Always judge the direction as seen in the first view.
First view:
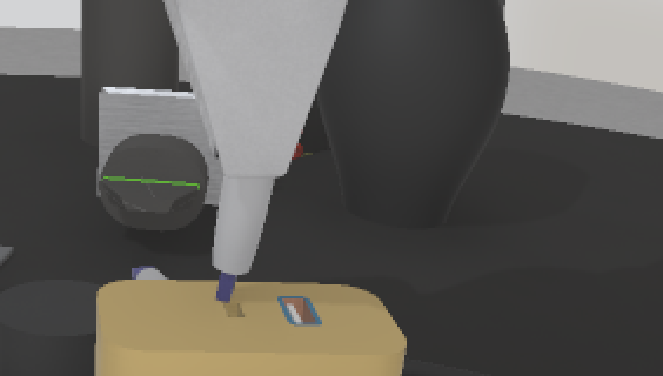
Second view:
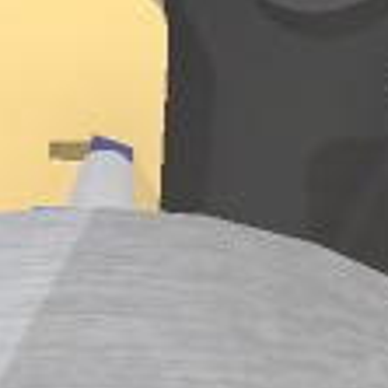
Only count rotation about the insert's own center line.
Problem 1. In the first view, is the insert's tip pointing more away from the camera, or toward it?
Away
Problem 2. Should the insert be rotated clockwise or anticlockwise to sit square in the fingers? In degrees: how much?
Anticlockwise, 18°
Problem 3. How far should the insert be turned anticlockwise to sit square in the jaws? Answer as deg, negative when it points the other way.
18
